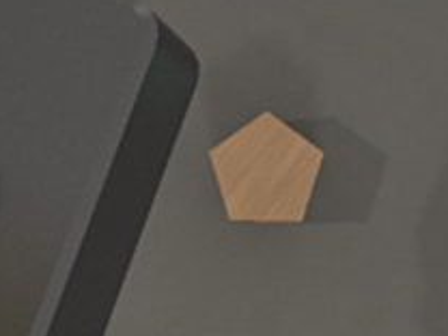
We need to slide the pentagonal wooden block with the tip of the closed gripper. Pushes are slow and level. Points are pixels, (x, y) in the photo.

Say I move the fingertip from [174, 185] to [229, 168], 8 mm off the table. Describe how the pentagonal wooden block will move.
It slides, and turns clockwise by about 15° (seen from above).
